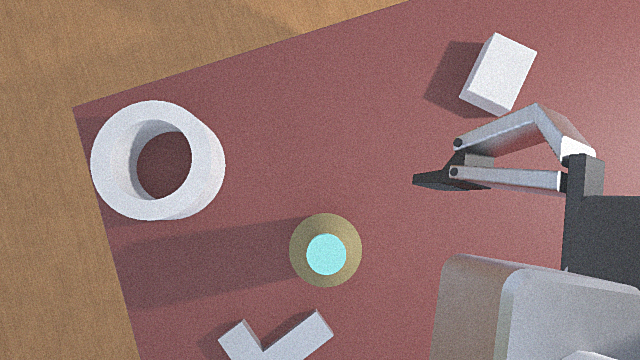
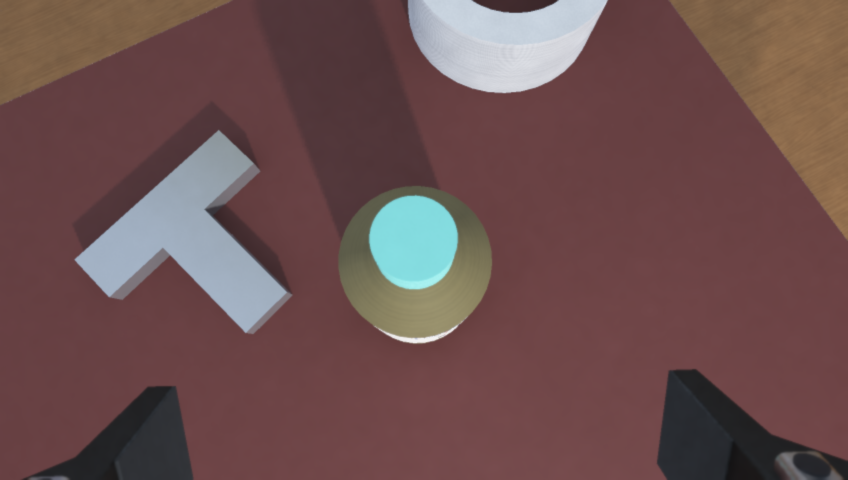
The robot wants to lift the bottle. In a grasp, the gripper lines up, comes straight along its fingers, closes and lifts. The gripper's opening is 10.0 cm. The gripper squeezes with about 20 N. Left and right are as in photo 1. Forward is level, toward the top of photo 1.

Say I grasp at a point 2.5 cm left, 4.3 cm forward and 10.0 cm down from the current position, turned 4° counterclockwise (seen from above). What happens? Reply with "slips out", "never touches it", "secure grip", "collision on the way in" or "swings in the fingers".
collision on the way in
